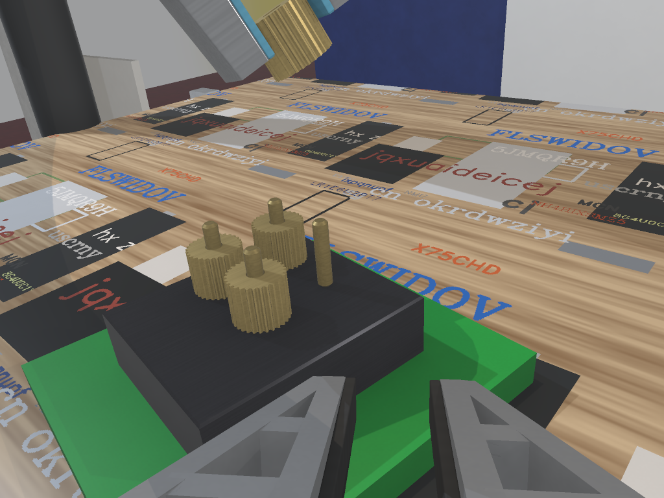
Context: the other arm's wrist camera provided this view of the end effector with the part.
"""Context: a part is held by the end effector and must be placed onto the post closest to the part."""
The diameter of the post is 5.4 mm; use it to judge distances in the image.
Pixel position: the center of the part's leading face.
(303, 62)
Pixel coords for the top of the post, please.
(319, 220)
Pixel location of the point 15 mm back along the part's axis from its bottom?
(274, 14)
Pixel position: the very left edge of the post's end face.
(314, 220)
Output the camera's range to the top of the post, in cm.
18.1 cm
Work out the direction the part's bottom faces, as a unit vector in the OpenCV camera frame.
[0.53, 0.73, 0.43]
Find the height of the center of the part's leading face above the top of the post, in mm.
50.3 mm
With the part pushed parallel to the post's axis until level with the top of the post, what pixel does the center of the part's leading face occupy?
(318, 218)
